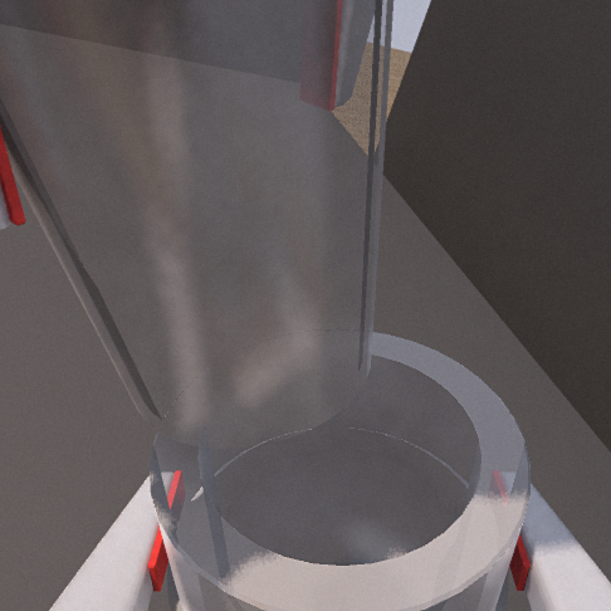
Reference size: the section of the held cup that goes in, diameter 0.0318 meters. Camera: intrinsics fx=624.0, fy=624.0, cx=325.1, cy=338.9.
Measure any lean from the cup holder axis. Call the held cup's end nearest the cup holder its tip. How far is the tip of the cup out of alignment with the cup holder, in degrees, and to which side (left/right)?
5 degrees, right
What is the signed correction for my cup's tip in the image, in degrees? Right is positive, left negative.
-5°
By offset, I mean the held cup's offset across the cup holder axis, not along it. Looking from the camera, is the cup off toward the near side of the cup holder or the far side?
Far side
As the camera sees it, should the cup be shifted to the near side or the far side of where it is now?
the near side
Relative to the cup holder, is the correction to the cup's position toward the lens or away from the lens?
Toward the lens
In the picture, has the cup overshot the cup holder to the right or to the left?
It has overshot to the left.
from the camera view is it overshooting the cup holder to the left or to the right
to the left
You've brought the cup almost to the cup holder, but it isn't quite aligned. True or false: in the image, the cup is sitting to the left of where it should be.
True
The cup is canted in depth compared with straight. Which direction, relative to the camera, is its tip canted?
Toward the camera
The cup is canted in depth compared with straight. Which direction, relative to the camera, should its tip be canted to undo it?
Away from the camera
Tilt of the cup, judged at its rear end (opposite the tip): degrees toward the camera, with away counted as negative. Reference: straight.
-3°
